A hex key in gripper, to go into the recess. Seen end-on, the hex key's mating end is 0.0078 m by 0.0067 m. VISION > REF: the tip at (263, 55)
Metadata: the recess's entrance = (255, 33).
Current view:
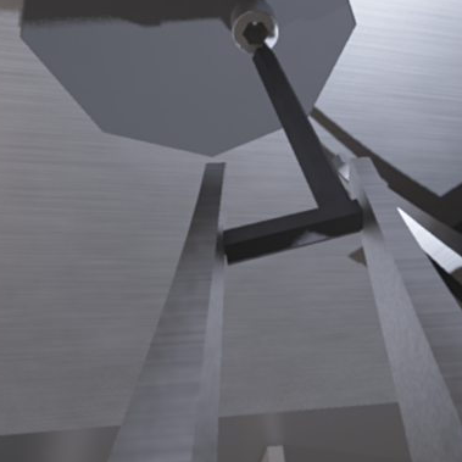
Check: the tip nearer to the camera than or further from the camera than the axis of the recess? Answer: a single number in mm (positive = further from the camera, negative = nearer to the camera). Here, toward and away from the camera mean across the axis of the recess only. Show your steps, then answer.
Tip at (263, 55), recess at (255, 33)
Gap along the axis ≈ 1.6 mm
Pushed straight in, it lands at (262, 53)
Its miss has a component of 21.0 px further from the camera
Scale that way ≈ 2.88 px/mm
Offset = 21.0 / 2.88 = 7.3 mm
Answer: 7.3

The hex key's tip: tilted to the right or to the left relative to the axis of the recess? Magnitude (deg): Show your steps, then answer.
Tip at (263, 55)
50 mm back along its center line: (309, 151)
If it were straight, that would be at (283, 152)
The difference has a component of 25.5 px to the right
At about 4.01 px/mm, that's 25.5 / 4.01 = 6.4 mm
Its back end leans asin(6.4 / 50) = 7° that way, so its tip points to the left
Answer: 7° left

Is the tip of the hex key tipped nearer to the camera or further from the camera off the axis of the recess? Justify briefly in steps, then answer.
If it were straight, the hex key would be seen about 28° from end-on
It's seen about 31° from end-on
Its back end leans 31 - 28 = 3° further from the camera, so its tip points nearer to the camera
Answer: Nearer
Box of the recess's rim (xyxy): [242, 21, 268, 44]
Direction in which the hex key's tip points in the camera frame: [-0.29, -0.65, 0.70]
